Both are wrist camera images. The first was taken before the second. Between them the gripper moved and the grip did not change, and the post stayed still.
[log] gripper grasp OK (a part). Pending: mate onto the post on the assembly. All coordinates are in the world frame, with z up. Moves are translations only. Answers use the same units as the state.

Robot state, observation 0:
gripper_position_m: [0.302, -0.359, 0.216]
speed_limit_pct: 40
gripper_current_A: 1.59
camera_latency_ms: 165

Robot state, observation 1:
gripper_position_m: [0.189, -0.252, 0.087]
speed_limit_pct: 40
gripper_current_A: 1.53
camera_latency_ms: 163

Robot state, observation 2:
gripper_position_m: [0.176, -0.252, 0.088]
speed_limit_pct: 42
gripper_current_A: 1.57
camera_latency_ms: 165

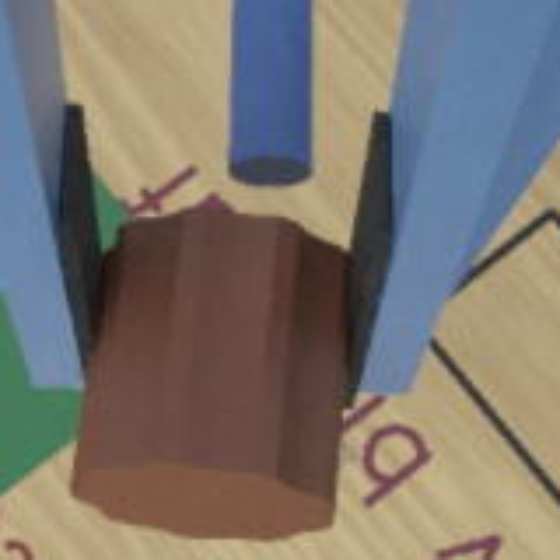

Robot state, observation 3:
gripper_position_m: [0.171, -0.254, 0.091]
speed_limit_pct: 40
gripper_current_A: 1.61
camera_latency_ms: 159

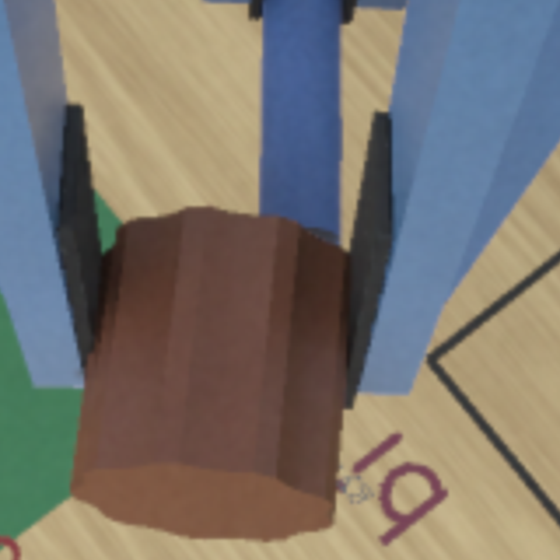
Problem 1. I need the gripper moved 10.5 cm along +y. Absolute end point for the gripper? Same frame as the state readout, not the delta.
[0.171, -0.149, 0.091]

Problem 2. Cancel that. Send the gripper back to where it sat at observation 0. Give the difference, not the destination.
[0.131, -0.105, 0.125]
